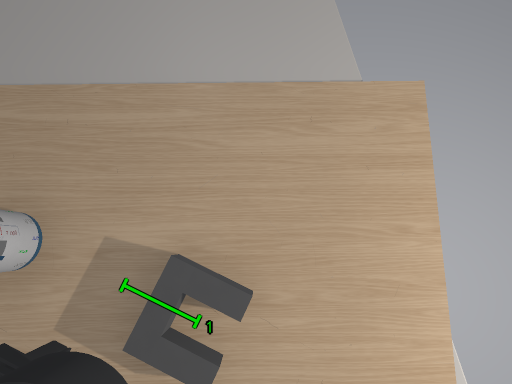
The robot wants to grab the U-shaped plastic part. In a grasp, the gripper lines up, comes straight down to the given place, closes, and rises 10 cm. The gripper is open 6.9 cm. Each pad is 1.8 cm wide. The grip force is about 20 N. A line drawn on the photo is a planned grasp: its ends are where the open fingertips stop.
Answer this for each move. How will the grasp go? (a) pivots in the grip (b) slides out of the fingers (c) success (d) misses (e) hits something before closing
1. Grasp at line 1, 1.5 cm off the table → c
